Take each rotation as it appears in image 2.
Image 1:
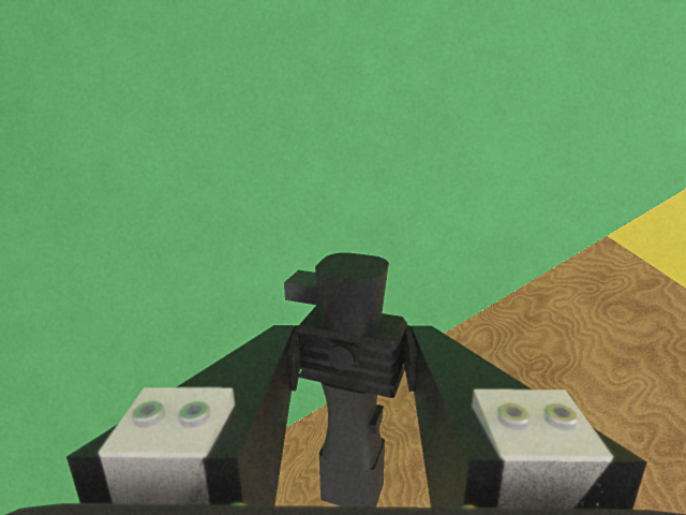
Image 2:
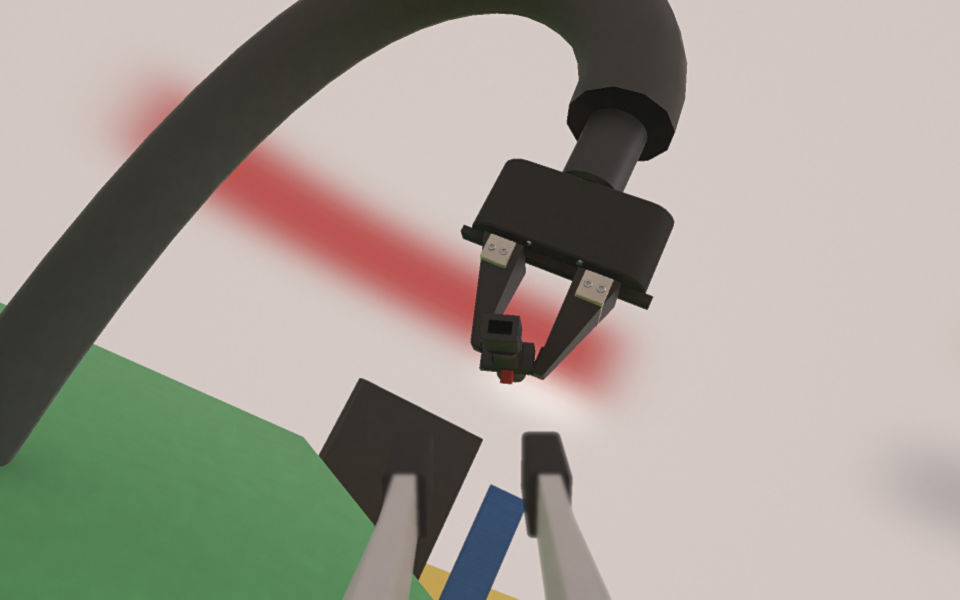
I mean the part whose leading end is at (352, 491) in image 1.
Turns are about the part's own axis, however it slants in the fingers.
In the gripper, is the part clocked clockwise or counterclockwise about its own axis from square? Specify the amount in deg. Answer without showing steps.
counterclockwise, 19°
